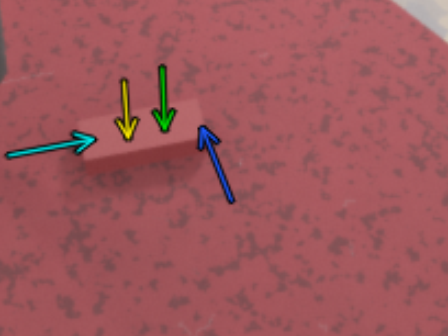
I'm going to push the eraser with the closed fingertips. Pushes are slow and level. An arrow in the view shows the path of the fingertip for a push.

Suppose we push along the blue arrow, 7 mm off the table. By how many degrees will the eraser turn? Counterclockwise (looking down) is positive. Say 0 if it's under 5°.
22
